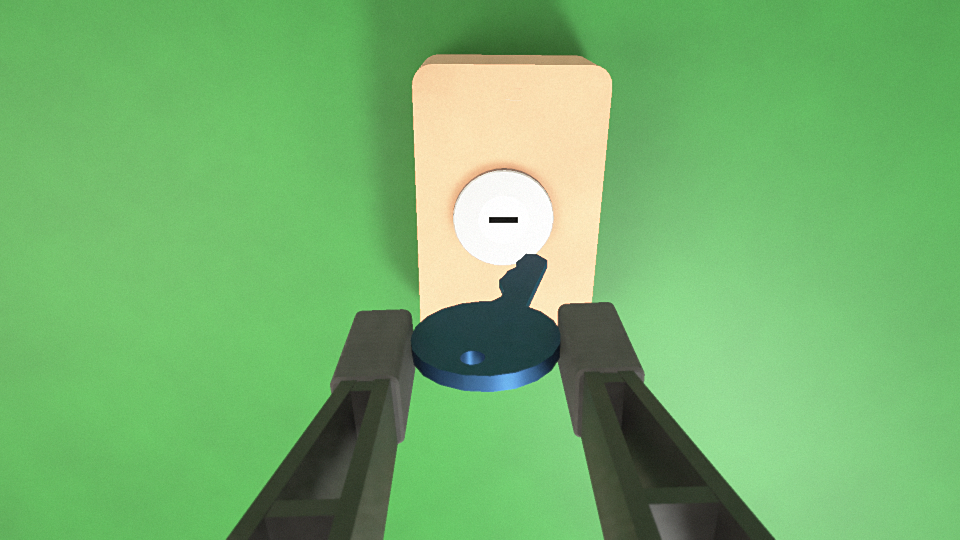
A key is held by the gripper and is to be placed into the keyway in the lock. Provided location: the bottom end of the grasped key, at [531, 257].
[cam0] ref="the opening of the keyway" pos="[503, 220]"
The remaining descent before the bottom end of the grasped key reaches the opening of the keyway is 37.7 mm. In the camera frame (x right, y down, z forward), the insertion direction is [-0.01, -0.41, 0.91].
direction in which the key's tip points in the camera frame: [0.28, -0.39, 0.88]

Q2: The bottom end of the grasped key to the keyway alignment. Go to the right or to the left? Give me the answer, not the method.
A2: left

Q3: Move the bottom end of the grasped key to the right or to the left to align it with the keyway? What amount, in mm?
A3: 5.3 mm left
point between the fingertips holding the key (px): [485, 336]
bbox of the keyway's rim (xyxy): [488, 216, 518, 223]

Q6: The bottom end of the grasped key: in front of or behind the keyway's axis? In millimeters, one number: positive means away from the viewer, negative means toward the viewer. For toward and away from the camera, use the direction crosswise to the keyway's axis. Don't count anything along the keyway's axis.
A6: -3.5

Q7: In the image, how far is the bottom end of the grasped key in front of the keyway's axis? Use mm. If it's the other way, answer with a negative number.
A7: 3.5
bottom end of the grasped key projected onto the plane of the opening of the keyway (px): [519, 205]

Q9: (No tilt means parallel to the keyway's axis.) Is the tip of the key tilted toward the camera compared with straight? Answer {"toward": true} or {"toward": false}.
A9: {"toward": false}

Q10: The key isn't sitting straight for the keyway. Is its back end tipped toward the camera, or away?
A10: Toward
